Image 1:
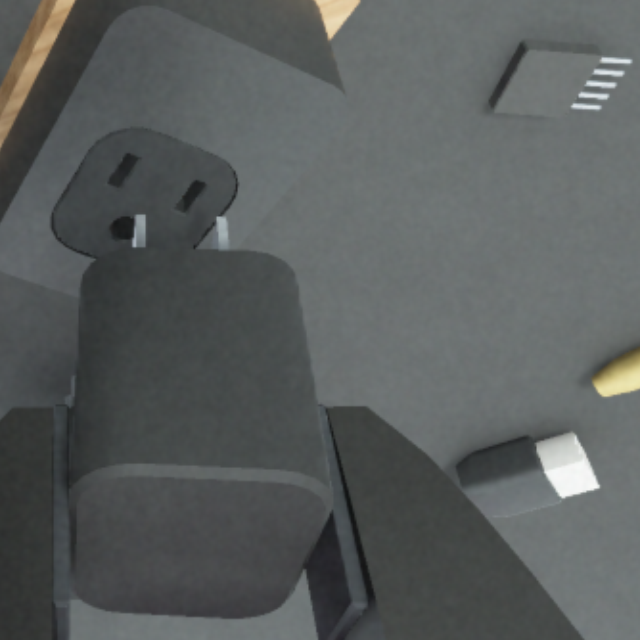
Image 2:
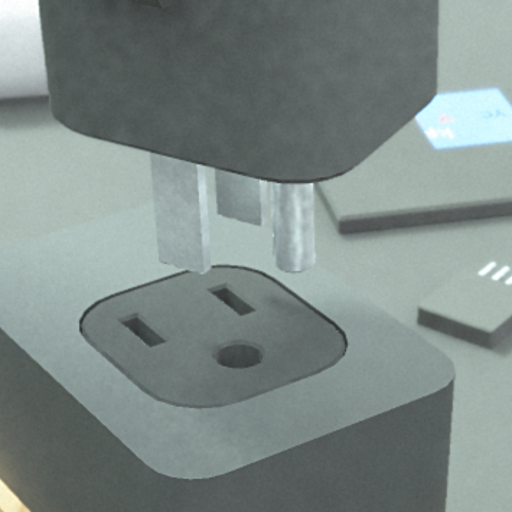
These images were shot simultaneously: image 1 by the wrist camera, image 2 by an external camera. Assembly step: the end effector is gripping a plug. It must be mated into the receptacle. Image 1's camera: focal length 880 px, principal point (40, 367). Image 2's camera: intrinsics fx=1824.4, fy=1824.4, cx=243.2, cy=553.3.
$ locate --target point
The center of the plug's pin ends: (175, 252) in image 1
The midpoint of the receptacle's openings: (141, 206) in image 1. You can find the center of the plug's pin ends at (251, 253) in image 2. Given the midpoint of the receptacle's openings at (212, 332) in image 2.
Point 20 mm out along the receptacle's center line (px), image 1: (146, 293)
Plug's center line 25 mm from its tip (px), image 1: (180, 369)
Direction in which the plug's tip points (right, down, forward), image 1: [0.07, -0.77, 0.63]
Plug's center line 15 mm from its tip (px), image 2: (245, 135)
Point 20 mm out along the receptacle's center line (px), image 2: (207, 178)
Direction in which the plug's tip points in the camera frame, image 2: [0.05, 0.78, 0.63]
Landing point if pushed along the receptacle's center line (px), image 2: (252, 317)
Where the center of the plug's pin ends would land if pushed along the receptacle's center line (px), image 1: (172, 217)
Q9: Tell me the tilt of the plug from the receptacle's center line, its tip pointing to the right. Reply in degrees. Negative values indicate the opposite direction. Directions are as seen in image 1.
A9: +1.6
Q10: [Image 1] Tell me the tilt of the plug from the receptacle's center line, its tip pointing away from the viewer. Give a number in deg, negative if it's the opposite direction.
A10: +1.3
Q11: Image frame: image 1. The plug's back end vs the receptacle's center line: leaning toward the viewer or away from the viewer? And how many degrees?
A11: 1.3° toward
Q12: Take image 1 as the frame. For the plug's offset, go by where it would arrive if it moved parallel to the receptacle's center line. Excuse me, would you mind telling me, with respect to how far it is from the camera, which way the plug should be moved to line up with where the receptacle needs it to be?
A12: Nearer the camera
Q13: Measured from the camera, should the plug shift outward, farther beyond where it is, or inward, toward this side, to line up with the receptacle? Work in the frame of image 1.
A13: Inward
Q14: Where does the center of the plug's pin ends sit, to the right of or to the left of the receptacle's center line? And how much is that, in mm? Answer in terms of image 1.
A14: 5.0 mm right
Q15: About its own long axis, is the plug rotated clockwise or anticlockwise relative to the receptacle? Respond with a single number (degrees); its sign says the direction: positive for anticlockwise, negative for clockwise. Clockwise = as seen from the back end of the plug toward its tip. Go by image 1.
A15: +25.1
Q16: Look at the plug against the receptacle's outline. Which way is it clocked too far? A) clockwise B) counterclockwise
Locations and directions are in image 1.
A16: B
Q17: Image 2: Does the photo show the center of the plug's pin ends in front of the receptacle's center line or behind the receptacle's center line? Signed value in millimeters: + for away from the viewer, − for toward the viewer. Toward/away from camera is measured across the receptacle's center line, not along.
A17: +3.3
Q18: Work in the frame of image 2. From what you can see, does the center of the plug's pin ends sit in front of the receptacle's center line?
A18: No
